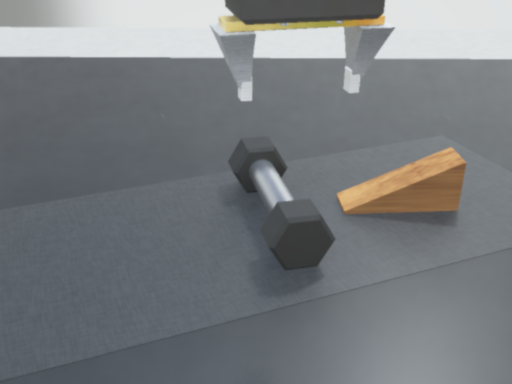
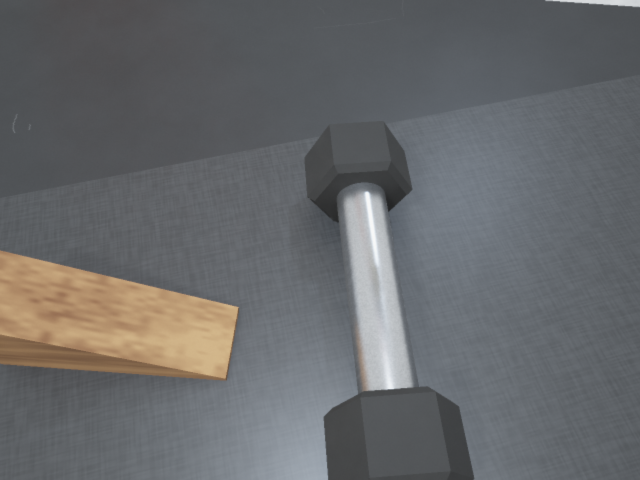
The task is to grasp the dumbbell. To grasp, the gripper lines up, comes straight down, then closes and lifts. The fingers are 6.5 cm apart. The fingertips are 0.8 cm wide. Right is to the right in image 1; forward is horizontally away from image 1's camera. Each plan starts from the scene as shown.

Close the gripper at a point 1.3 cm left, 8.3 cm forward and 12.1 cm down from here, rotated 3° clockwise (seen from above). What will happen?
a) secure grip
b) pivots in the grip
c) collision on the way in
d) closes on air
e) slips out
a

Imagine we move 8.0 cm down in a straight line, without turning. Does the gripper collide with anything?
No

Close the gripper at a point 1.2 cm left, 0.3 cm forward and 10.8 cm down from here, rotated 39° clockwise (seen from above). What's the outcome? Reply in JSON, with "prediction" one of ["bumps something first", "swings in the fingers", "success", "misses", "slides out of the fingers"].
{"prediction": "slides out of the fingers"}

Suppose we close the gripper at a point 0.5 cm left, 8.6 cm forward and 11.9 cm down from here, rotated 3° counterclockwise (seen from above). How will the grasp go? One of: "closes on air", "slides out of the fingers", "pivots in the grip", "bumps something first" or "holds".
holds

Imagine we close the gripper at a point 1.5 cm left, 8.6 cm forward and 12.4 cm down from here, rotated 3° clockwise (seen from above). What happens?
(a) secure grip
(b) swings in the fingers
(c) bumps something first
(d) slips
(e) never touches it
a
